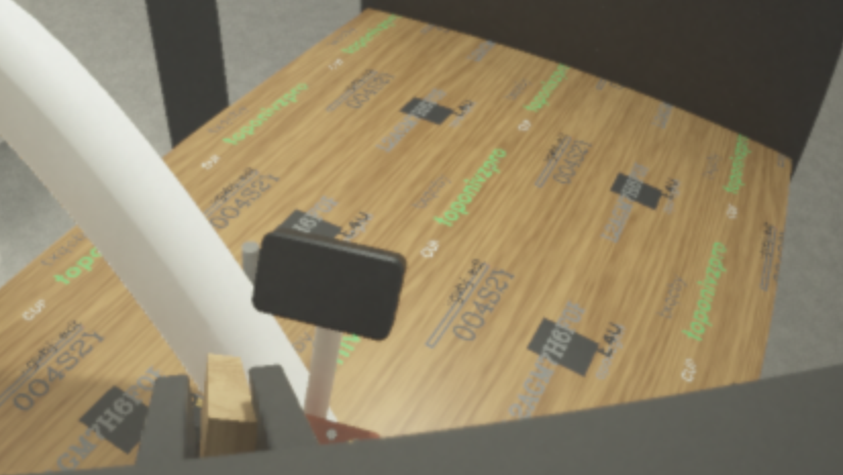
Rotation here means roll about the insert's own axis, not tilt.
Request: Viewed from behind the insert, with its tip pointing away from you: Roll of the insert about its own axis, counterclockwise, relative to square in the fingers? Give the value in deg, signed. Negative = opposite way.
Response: -12
